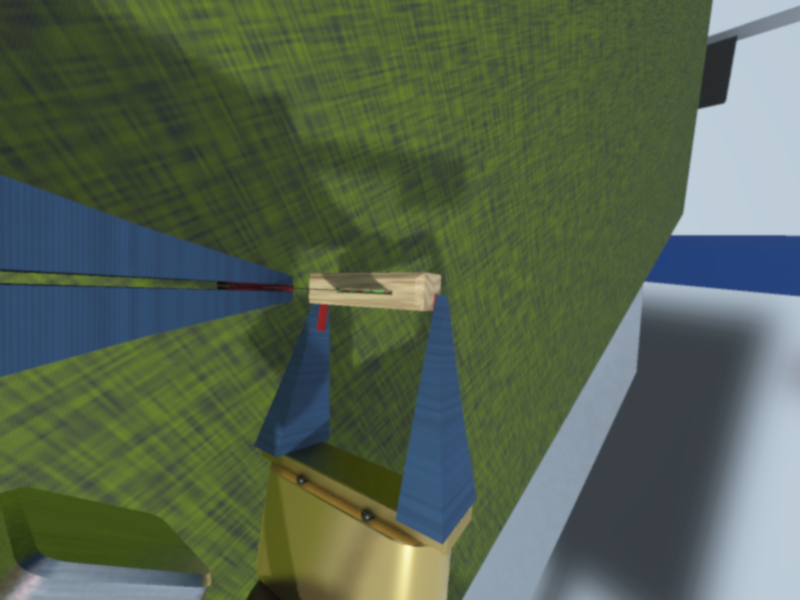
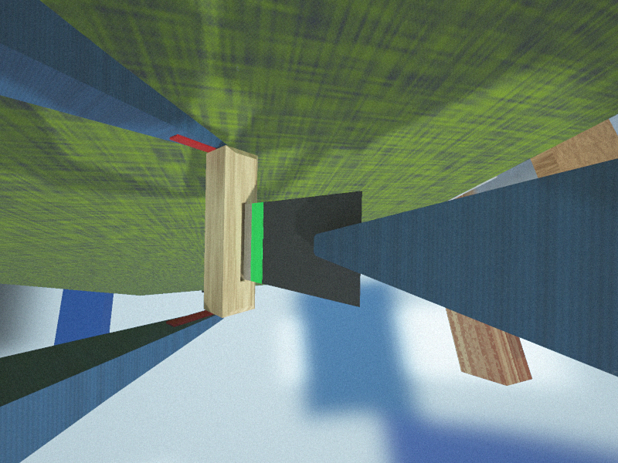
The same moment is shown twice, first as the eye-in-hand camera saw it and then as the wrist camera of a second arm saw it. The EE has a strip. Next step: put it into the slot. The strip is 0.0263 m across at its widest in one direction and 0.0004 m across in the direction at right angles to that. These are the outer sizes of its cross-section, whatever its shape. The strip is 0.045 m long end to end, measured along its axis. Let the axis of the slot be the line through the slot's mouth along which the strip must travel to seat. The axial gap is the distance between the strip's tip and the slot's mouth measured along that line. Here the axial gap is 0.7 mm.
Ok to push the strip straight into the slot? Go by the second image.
Yes. It's lined up and straight, so push it straight in.

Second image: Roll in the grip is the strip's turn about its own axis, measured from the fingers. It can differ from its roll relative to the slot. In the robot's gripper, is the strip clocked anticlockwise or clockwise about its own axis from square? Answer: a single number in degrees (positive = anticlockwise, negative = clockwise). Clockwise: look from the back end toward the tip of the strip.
0.0
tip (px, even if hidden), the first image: (361, 291)
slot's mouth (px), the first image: (362, 291)
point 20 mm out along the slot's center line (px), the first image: (324, 289)
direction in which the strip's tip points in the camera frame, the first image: [0.55, -0.01, 0.84]
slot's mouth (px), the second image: (243, 241)
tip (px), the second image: (244, 241)
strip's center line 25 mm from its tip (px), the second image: (297, 245)
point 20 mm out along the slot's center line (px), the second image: (283, 244)
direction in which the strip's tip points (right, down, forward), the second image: [-0.76, -0.02, 0.65]
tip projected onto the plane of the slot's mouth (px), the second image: (243, 241)
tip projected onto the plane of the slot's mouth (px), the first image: (362, 291)
